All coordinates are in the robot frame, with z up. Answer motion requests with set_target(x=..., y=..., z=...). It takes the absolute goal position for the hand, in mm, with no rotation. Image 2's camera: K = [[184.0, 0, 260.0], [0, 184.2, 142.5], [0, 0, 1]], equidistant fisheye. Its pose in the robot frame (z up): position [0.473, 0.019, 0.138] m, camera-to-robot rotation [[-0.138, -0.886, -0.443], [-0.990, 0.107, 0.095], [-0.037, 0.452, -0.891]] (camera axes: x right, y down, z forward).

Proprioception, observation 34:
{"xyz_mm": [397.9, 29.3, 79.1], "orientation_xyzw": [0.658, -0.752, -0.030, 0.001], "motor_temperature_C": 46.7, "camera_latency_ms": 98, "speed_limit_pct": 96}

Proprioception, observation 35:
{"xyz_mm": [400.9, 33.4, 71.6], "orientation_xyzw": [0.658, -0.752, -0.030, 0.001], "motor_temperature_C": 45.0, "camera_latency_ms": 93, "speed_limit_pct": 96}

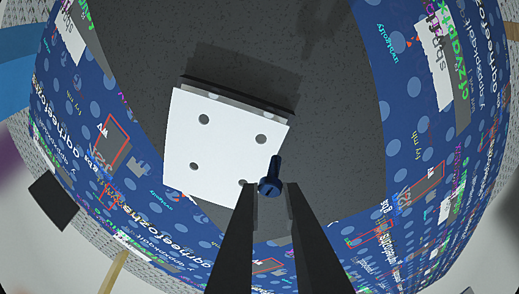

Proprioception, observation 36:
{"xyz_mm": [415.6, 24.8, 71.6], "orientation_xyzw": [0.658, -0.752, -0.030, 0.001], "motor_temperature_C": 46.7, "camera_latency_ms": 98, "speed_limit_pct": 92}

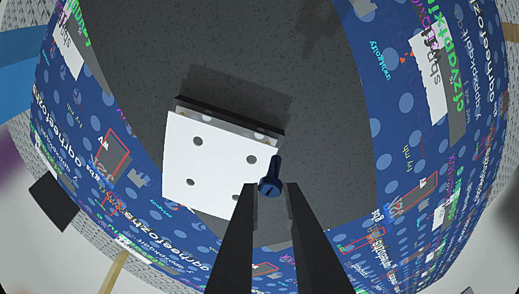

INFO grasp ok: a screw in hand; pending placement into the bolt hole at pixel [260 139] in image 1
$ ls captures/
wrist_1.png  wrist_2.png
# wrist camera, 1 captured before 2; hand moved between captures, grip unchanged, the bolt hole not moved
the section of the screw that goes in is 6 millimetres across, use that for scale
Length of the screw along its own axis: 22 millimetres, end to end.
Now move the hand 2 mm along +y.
set_target(x=415.6, y=26.8, z=71.6)

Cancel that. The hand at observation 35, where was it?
[400.9, 33.4, 71.6]

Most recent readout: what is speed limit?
92%
